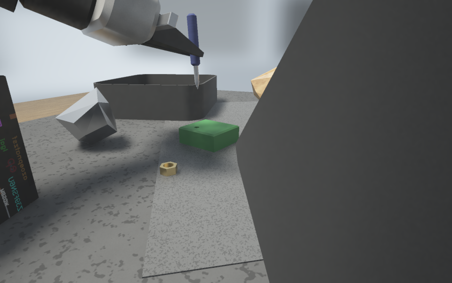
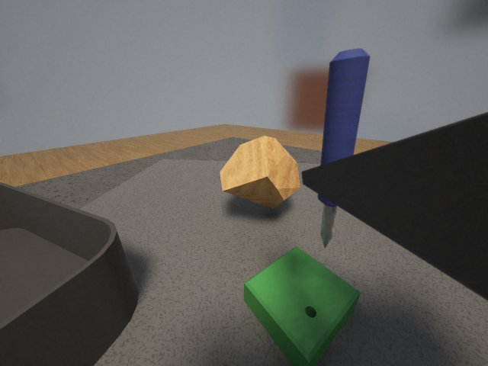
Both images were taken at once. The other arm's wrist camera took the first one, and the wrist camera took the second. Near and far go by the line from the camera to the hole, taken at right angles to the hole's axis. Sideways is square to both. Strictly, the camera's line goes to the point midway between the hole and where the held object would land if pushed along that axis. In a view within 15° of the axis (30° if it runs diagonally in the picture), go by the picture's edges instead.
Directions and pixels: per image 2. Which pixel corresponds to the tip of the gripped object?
(324, 247)
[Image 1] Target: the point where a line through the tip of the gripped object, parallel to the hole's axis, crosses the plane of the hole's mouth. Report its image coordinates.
(198, 127)
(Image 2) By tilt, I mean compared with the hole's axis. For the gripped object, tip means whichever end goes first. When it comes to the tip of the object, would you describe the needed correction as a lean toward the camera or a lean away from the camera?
Toward
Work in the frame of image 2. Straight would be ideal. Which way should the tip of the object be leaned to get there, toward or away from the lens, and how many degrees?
Toward the lens, 4.4°
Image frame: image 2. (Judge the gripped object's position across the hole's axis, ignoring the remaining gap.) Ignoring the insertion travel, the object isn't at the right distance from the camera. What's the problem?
It's too far from the camera.
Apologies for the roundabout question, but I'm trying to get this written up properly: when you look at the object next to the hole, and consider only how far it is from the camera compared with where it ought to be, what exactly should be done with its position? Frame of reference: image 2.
Move it closer to the camera
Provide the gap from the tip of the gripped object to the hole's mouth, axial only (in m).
0.0408 m
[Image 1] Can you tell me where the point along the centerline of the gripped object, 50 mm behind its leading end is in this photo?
(193, 36)
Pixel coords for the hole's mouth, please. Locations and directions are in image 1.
(196, 127)
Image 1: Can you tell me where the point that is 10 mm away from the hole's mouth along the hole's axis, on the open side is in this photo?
(196, 118)
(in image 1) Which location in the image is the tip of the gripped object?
(197, 89)
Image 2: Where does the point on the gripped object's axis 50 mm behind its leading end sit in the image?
(340, 129)
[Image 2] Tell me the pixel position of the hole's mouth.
(310, 311)
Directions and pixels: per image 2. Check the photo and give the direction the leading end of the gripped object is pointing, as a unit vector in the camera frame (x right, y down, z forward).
[0.10, 0.90, 0.43]
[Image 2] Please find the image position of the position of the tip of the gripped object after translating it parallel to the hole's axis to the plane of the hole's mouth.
(311, 307)
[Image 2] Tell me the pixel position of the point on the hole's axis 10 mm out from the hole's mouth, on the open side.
(313, 298)
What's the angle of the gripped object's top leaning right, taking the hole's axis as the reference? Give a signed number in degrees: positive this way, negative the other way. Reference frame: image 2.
-3.7
